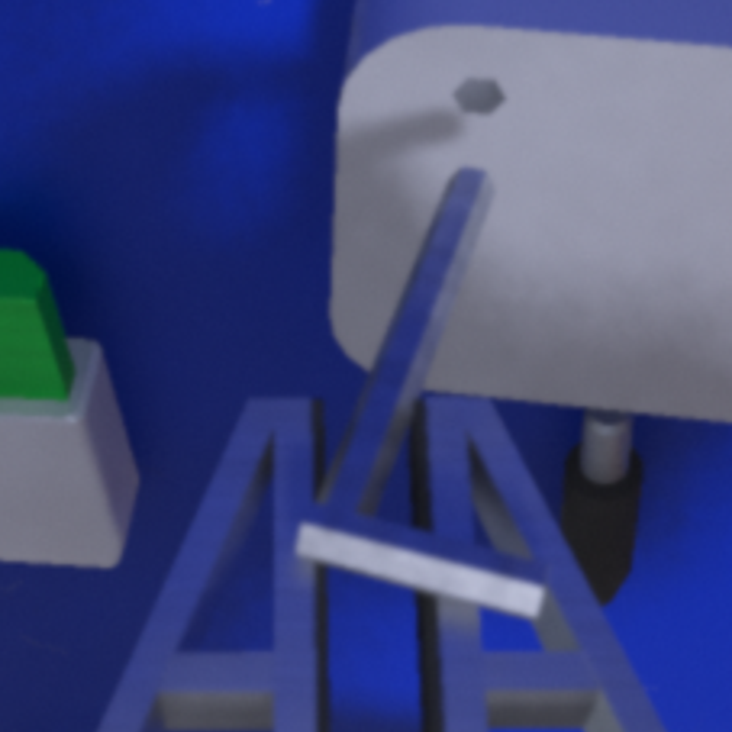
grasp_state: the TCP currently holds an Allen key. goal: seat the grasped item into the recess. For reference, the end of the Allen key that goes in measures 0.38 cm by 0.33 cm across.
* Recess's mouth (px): [479, 96]
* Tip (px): [472, 183]
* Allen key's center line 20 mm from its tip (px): [407, 351]
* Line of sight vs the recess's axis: 43 degrees
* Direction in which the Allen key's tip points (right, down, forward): [0.32, -0.67, 0.67]
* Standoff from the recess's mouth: 9.6 mm
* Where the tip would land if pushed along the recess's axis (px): [480, 97]

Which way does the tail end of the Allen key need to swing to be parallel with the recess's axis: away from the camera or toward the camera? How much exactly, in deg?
9 degrees away

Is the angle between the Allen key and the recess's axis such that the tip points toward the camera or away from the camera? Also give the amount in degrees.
9 degrees away

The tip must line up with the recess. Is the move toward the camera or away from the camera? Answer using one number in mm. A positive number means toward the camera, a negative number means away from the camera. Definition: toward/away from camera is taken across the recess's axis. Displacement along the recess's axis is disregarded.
0.2

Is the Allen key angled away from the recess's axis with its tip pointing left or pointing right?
Right
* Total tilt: 13 degrees
